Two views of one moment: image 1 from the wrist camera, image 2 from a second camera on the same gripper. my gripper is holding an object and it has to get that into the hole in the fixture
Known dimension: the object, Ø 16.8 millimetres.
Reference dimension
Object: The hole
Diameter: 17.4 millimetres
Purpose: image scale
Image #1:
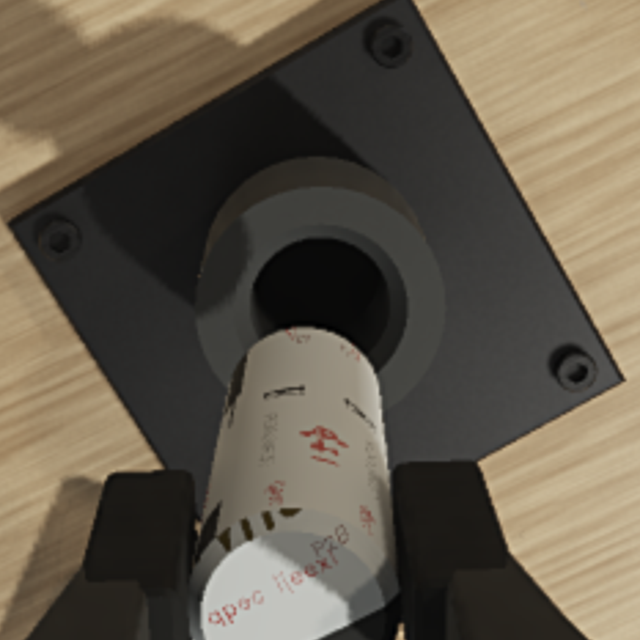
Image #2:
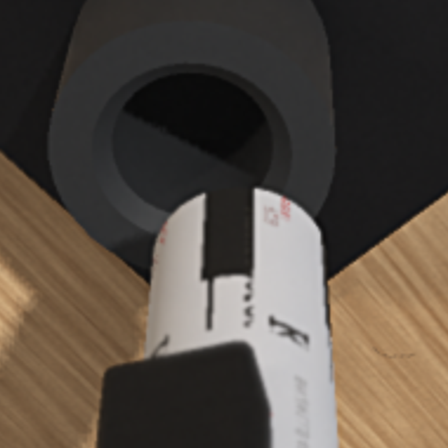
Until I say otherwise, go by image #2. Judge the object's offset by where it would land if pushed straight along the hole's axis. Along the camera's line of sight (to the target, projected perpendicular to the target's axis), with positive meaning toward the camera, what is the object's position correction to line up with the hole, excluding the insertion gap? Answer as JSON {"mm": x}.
{"mm": 0.8}

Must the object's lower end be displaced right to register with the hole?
No

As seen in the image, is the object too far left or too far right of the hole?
Too far right

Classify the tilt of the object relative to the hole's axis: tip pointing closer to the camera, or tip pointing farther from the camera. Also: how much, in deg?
2° closer
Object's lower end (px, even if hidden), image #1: (304, 397)
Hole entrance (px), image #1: (320, 309)
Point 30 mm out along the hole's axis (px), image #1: (329, 388)
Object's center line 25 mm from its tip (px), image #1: (299, 484)
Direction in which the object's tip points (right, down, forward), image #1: [0.03, -0.23, 0.97]
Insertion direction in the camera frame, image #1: [-0.01, -0.23, 0.97]
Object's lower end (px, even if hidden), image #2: (240, 254)
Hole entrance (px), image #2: (191, 155)
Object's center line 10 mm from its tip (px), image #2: (239, 314)
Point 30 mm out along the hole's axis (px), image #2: (176, 314)
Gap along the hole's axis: 17.7 mm
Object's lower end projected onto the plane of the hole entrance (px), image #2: (243, 166)
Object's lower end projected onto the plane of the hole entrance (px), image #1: (301, 350)

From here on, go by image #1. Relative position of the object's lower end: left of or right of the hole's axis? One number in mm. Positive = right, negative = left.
-2.7
